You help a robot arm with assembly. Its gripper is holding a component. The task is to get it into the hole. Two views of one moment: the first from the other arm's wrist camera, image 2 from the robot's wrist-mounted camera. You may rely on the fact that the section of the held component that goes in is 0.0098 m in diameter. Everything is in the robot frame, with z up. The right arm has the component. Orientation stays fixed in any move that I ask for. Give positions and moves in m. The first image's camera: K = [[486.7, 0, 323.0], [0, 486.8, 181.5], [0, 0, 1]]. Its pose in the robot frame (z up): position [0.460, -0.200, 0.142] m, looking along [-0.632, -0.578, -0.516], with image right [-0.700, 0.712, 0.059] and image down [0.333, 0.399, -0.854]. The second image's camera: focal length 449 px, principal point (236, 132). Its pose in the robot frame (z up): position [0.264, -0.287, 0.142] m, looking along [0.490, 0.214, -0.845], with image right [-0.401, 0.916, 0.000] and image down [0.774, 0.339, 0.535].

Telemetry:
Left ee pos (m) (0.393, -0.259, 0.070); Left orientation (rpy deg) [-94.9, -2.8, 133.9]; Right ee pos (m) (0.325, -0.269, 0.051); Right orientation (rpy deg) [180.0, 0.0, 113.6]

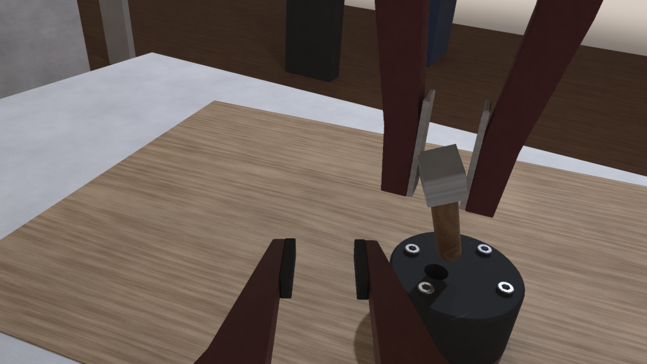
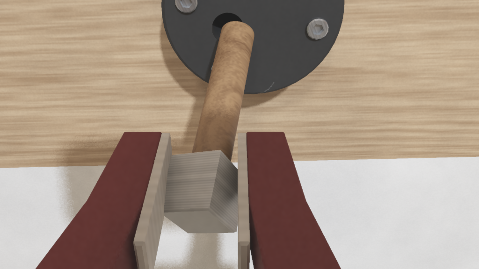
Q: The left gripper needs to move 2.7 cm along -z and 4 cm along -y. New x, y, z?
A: (0.393, -0.299, 0.043)
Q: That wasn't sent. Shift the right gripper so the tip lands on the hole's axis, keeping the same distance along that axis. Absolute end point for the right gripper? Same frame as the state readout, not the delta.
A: (0.328, -0.271, 0.051)
